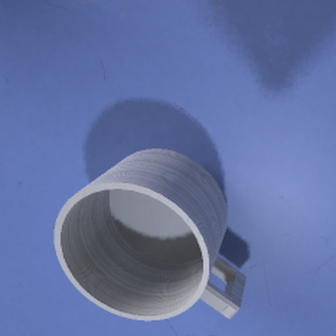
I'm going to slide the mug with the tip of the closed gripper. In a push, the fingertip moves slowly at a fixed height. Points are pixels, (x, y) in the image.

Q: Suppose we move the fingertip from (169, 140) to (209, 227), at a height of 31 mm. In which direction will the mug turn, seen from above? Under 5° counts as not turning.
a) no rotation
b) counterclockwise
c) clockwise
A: c
